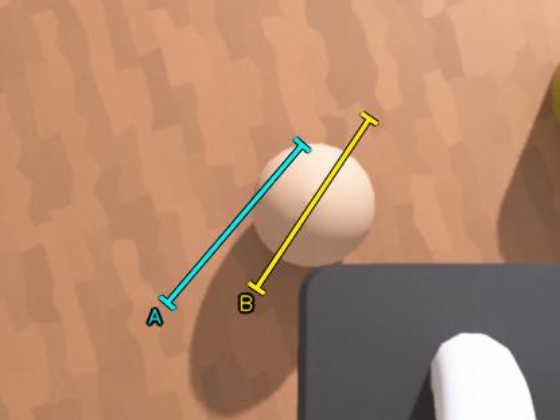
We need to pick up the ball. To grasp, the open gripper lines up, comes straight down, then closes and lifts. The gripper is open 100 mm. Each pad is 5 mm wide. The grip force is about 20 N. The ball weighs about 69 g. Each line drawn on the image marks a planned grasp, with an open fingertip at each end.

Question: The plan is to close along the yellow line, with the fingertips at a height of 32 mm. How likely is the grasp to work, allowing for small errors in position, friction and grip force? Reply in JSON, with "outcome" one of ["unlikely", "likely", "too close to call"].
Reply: {"outcome": "likely"}
